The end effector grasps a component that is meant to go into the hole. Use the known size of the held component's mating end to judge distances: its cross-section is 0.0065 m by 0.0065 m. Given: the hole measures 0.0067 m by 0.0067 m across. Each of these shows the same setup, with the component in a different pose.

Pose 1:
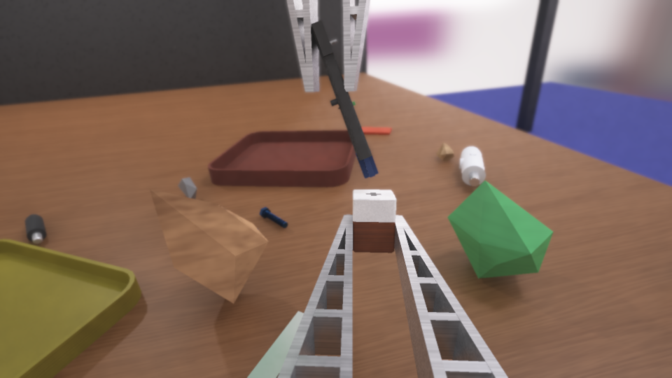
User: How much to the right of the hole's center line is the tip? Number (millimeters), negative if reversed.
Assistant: -1

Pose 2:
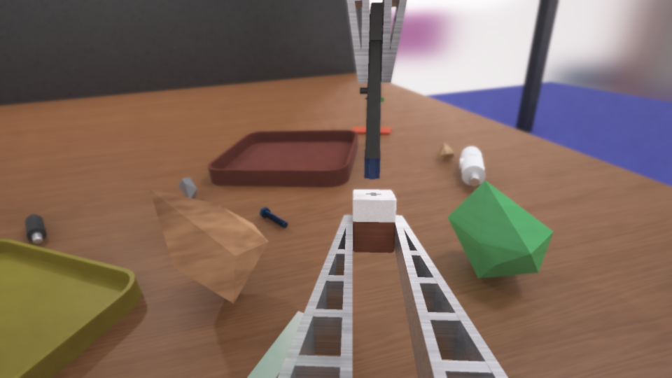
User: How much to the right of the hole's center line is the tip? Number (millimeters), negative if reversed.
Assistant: -1

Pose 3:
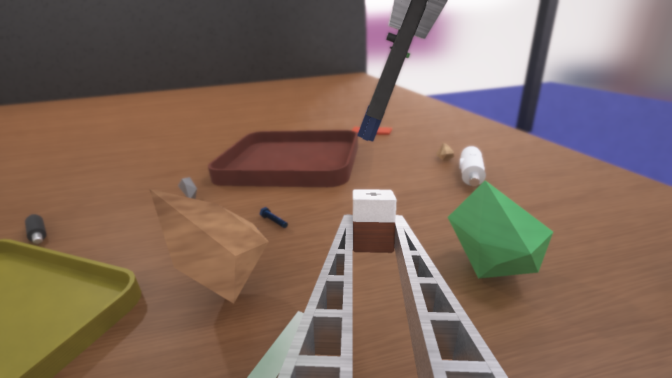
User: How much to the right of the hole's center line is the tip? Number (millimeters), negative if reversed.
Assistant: -4

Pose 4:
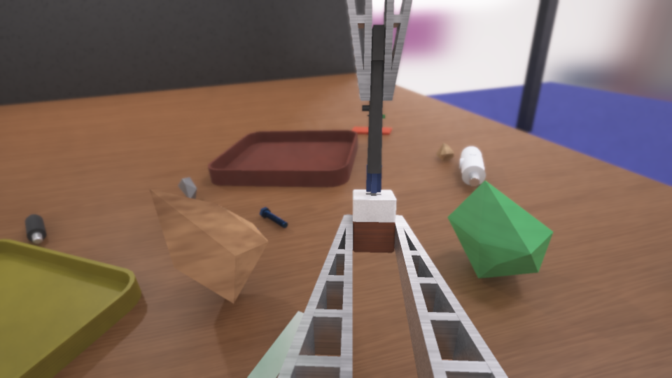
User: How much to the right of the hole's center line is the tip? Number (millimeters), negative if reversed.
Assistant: 0

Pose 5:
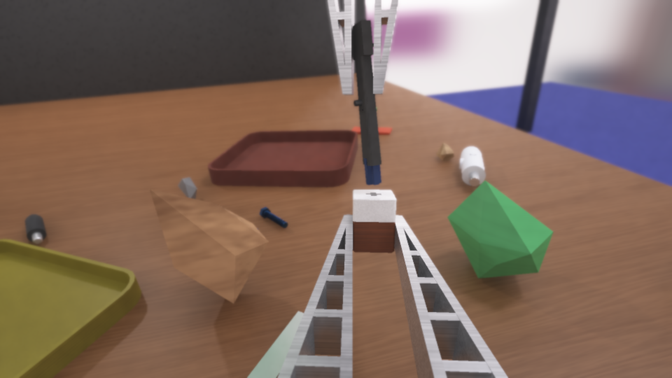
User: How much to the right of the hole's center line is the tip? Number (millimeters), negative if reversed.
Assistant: 0

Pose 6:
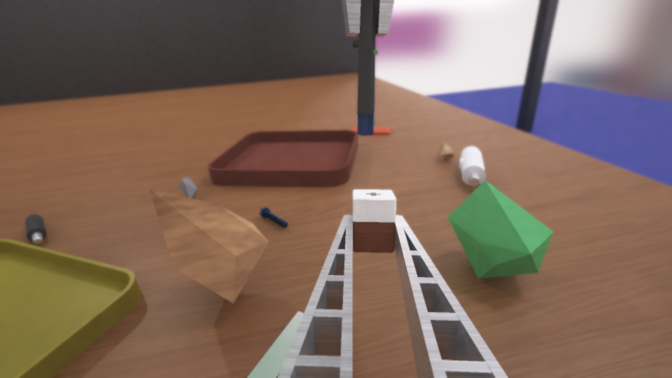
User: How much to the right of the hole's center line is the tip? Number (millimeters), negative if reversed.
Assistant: -4

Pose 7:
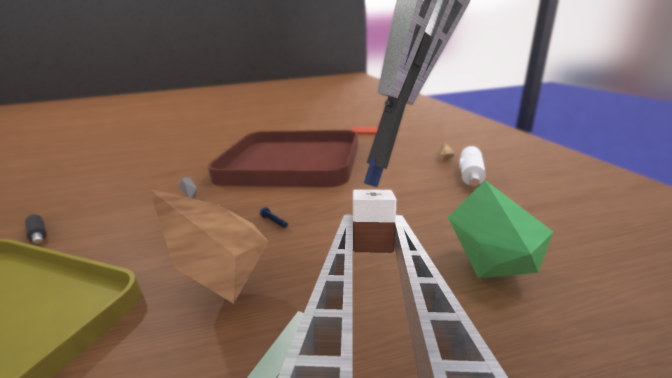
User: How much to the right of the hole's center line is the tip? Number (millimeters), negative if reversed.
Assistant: -1

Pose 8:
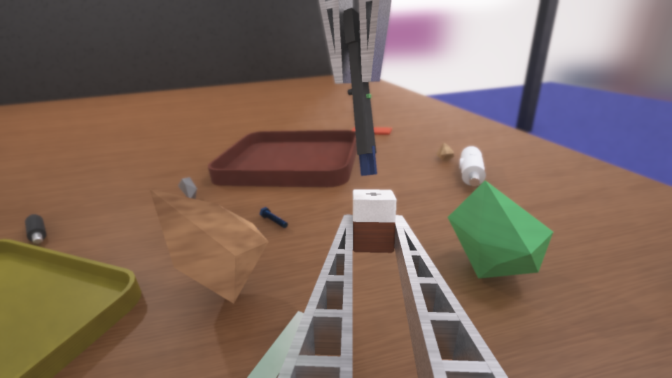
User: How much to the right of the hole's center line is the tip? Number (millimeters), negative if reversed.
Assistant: -2
